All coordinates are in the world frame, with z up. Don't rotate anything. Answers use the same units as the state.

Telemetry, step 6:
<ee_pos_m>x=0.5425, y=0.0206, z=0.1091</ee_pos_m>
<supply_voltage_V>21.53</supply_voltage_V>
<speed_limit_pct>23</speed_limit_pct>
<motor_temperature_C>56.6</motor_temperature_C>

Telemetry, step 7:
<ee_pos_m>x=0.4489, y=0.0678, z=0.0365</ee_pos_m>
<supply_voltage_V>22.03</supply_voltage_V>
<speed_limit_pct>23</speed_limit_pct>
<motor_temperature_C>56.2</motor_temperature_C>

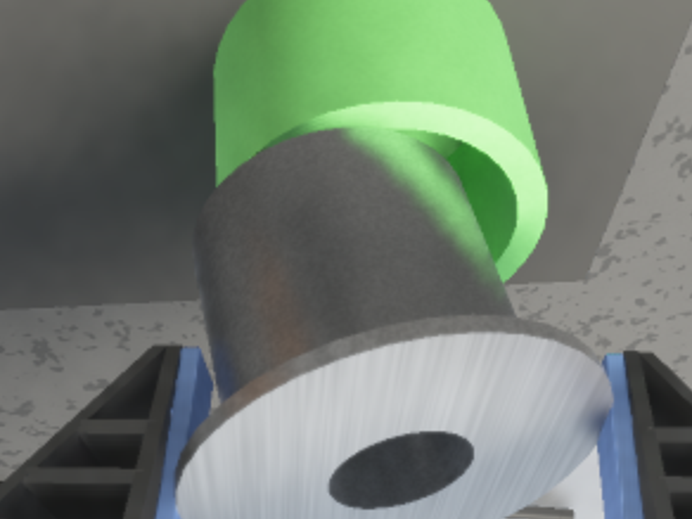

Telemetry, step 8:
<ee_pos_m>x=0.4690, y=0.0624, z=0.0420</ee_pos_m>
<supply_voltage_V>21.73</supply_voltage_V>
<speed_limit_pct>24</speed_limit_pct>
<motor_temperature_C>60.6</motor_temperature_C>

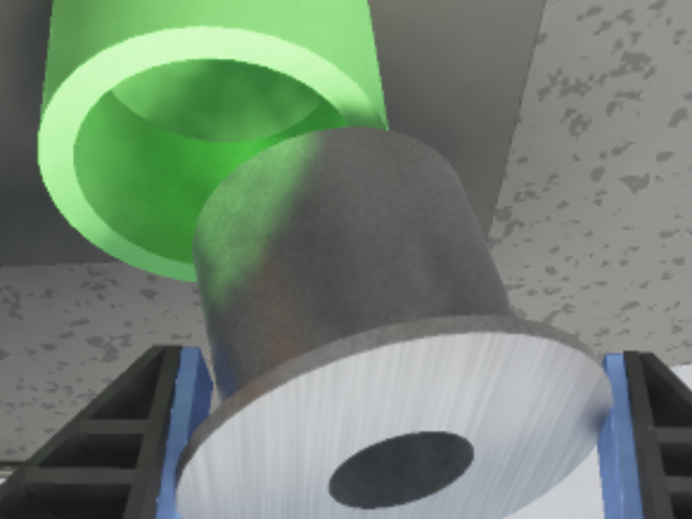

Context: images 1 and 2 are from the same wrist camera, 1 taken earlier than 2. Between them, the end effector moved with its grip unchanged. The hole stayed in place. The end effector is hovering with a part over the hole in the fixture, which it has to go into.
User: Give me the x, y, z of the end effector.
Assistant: x=0.4690, y=0.0624, z=0.0420

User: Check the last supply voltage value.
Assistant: 21.73 V
